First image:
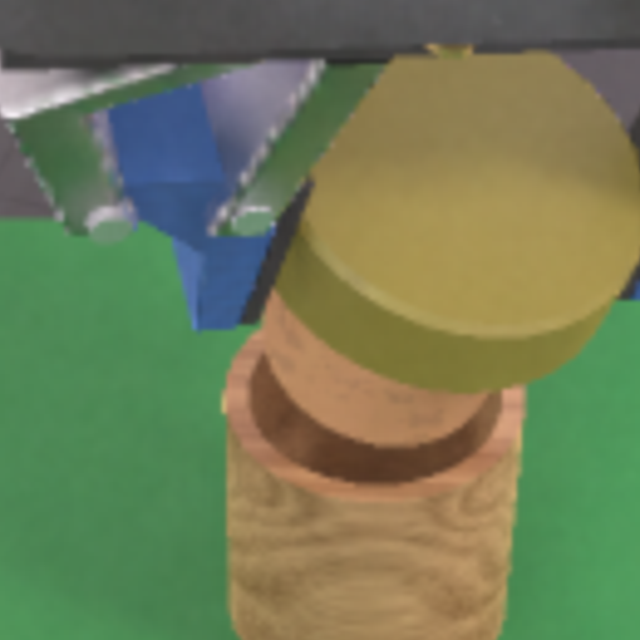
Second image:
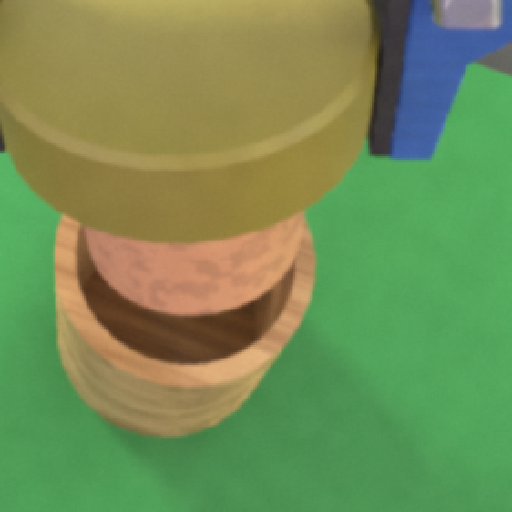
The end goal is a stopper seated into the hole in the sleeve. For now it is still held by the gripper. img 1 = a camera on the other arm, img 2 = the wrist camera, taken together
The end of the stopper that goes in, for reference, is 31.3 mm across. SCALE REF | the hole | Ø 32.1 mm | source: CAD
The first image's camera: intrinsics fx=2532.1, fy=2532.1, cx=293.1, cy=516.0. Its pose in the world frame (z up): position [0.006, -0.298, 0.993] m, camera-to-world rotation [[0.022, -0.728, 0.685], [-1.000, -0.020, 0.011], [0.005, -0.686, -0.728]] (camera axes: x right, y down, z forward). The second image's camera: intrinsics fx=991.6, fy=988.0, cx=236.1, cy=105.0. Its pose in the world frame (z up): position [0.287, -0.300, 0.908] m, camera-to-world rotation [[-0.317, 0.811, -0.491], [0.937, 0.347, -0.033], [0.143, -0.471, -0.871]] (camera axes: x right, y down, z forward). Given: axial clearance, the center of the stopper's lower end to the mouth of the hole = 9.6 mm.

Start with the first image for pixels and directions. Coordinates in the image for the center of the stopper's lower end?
[378, 343]
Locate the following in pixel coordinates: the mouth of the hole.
[375, 393]
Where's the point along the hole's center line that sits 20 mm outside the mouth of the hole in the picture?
[379, 273]
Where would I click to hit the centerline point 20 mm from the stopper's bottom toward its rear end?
[423, 251]
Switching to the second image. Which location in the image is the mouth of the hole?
[187, 254]
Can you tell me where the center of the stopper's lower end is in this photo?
[194, 224]
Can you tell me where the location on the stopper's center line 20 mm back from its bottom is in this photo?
[188, 122]
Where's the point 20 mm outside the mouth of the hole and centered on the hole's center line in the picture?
[202, 201]
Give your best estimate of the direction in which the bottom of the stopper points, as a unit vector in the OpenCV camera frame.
[0.01, 0.71, 0.70]
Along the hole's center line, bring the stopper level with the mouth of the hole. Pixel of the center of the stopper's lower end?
[187, 248]
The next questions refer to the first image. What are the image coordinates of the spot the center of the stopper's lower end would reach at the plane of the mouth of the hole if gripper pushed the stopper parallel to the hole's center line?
[376, 398]
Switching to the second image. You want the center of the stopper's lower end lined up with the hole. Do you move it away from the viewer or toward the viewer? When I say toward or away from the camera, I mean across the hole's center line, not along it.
Toward
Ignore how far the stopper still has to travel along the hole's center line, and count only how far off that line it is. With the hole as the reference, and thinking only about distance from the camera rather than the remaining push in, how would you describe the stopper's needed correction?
Closer to the camera
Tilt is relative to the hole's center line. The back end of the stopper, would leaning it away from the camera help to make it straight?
No
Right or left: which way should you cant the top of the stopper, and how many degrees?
Right, 12 degrees
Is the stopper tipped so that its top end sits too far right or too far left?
left
